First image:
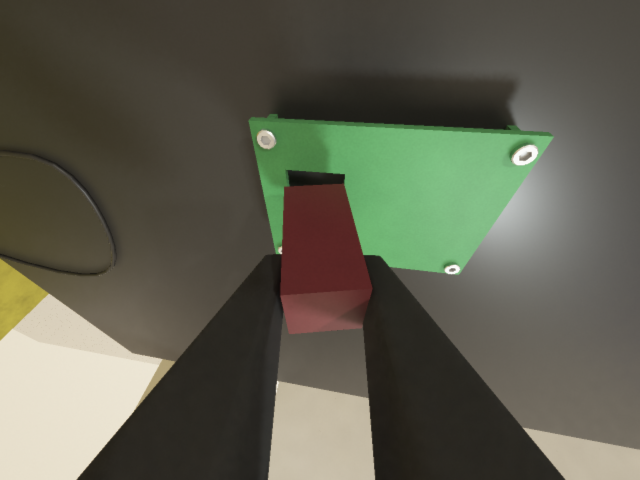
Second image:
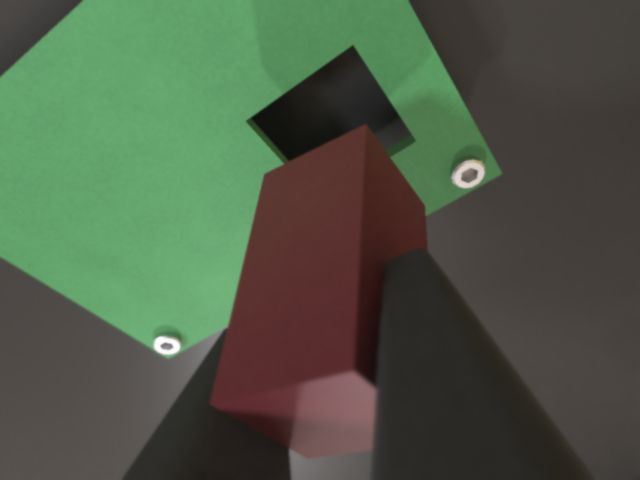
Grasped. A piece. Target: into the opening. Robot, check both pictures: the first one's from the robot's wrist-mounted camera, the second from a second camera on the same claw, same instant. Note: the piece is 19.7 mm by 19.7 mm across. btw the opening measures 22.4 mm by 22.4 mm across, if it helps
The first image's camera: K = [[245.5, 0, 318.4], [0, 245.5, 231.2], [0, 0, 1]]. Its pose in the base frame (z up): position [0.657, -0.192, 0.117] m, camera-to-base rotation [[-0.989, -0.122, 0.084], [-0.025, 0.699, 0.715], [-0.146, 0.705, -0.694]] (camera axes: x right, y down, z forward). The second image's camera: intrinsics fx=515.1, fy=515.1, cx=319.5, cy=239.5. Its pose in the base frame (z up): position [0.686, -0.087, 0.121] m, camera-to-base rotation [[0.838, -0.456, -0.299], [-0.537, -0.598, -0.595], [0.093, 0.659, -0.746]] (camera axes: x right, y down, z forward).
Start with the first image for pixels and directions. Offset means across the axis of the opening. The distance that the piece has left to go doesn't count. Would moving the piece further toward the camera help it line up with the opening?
No
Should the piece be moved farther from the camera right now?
Yes
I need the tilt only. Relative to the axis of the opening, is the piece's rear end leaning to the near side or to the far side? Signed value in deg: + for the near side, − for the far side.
3
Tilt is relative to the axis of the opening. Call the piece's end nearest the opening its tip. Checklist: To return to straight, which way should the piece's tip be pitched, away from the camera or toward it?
The tip should be pitched 3° toward the camera.
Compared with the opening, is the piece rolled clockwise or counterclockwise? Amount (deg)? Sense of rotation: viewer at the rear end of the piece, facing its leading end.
0 degrees
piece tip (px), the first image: (314, 208)
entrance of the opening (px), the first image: (315, 196)
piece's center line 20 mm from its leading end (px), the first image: (319, 251)
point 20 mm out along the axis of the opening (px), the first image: (306, 231)
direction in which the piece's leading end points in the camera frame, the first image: [-0.08, -0.70, 0.71]
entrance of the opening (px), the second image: (333, 131)
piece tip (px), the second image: (345, 189)
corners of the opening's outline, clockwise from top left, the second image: (245, 121), (353, 44), (416, 141), (318, 201)
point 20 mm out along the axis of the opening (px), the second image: (348, 197)
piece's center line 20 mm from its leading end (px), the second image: (337, 286)
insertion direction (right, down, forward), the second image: [-0.09, -0.66, 0.75]
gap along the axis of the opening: 12.1 mm
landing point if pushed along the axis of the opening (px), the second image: (337, 151)
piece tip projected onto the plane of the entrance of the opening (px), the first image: (319, 188)
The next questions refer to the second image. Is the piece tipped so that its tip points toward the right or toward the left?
Its tip points toward the right.
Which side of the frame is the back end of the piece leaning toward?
Left
